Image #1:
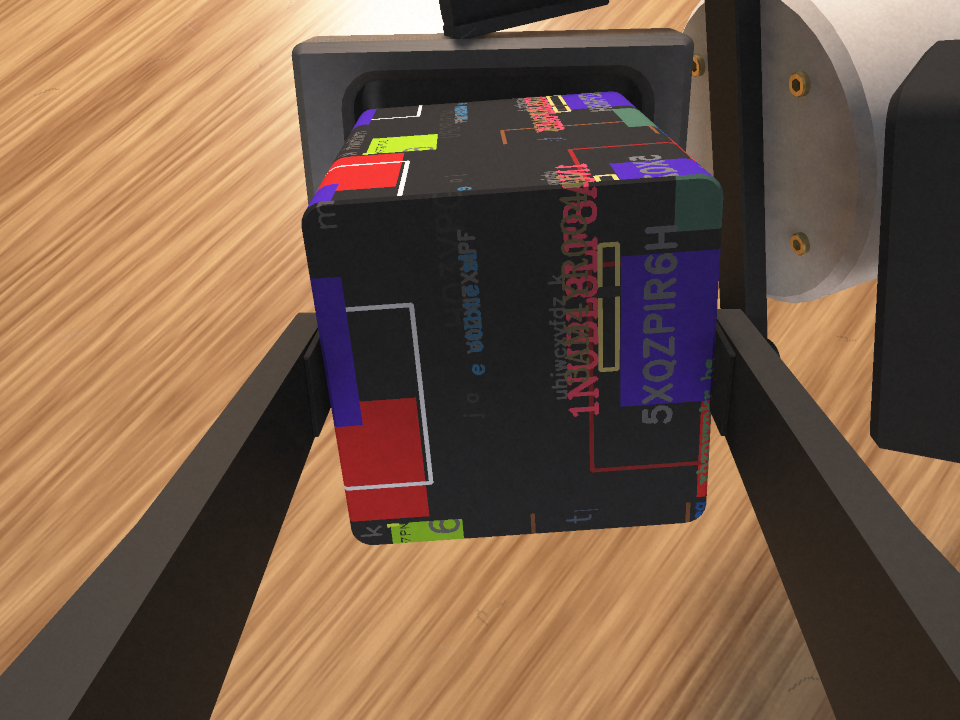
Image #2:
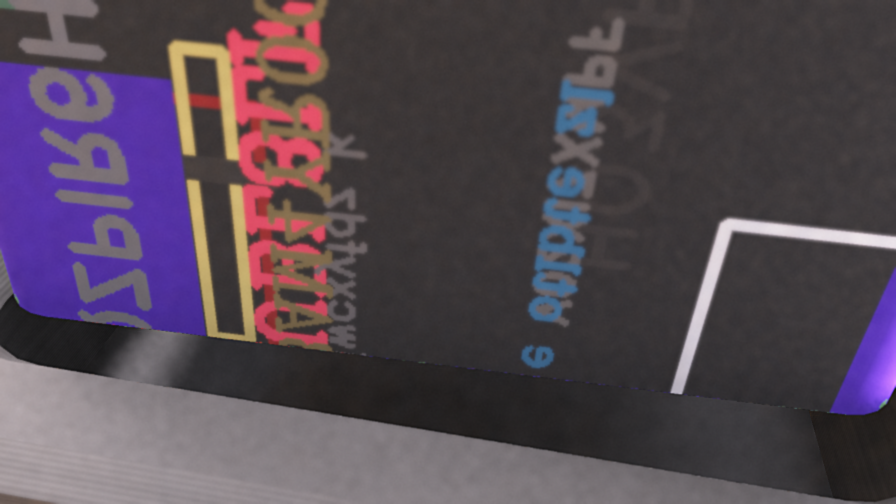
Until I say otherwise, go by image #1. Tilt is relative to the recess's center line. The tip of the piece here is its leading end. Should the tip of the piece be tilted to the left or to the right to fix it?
The tip should be tilted to the right.
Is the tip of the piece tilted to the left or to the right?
The tip is tilted to the left.
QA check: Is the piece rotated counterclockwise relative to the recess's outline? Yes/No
Yes
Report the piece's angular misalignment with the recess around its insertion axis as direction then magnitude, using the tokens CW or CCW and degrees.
CCW 2.5
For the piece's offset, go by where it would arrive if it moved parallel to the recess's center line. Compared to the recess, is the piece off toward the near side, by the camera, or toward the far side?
Toward the far side, 1 mm.
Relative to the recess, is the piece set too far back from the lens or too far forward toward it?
Too far back from the lens, 1 mm.
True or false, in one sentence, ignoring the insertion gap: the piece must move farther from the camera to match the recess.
False, it must not move farther from the camera.
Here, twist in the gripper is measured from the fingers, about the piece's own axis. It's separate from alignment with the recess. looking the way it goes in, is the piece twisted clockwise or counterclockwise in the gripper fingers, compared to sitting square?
counterclockwise
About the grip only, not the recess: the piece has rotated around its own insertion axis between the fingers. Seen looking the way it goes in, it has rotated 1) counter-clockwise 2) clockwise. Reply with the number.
1
